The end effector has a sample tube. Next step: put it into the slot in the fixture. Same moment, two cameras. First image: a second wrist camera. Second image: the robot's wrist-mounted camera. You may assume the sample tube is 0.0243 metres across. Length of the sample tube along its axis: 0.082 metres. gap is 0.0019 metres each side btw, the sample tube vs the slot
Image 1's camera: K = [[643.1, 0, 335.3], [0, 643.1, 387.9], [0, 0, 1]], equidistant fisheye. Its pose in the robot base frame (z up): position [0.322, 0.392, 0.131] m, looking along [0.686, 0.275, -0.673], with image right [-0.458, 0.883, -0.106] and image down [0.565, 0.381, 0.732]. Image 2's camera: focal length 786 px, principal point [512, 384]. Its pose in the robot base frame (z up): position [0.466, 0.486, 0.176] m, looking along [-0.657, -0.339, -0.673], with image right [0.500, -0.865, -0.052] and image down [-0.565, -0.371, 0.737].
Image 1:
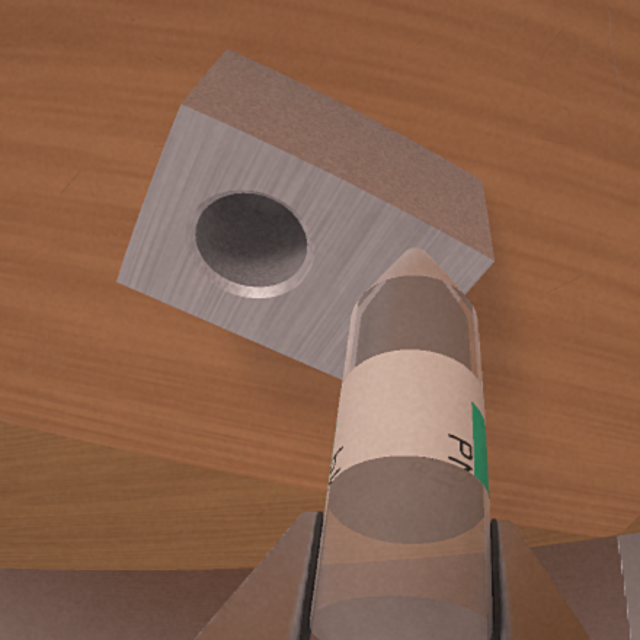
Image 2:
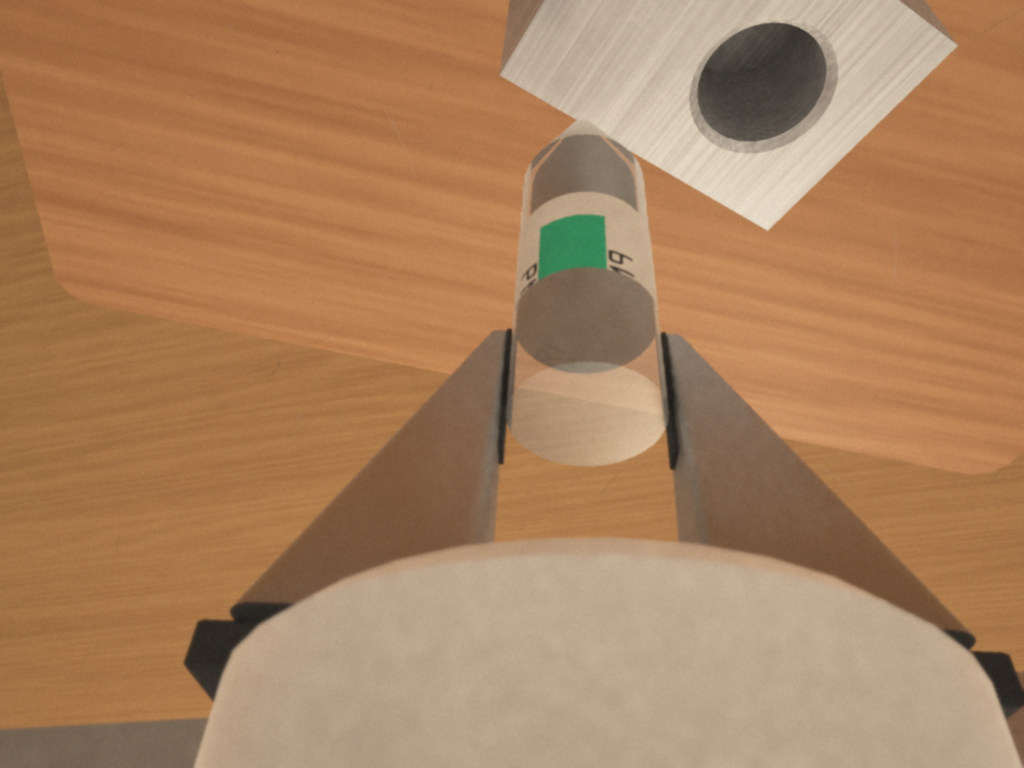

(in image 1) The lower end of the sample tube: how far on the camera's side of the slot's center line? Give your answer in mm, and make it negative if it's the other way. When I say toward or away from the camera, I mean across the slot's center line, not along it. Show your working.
Image 1: tip at [415, 259], slot at [248, 247]
Image 2: tip at [582, 132], slot at [762, 89]
Let g be the gap along the axis, d the offset away from image 1's camera, and s the offset to the right in image 1
s ≈ 37.7 mm
In image 1 it looks -10.1 mm out along the axis: 0.61 g + 0.78 d - 0.16 s = -10.1
In image 2 it looks -7.2 mm out along the axis: 0.5 g - 0.65 d - 0.57 s = -7.2
Solving: g = 10.8 mm, d = -13.7 mm
Answer: 13.7
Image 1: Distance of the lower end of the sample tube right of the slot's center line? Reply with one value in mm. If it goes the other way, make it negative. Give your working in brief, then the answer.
Tip at [415, 259], slot at [248, 247]
Gap along the axis ≈ 10.9 mm
Pushed straight in, it lands at [416, 231]
Its miss has a component of 161.8 px right
Scale that way ≈ 4.29 px/mm
Offset = 161.8 / 4.29 = 37.7 mm
Answer: 37.7
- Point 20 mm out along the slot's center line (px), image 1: [229, 299]
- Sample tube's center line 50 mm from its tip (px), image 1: [410, 443]
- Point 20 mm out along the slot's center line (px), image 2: [778, 137]
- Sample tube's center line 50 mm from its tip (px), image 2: [584, 279]
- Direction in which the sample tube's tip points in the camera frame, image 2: [0.05, -0.74, 0.67]
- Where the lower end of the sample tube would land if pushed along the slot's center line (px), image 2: [581, 107]
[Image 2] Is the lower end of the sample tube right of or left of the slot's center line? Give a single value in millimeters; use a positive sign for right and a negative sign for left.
-39.6
